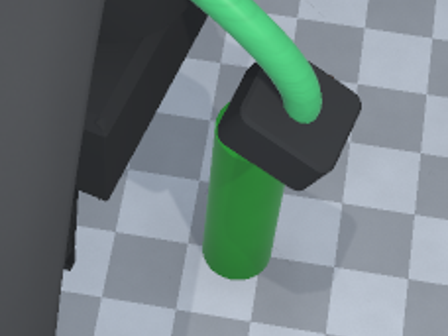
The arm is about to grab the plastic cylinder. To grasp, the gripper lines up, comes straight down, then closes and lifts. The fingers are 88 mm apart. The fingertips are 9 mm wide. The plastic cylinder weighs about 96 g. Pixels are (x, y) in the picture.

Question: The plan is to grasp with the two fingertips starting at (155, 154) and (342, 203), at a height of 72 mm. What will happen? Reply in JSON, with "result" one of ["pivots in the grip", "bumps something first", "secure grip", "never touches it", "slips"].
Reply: {"result": "secure grip"}
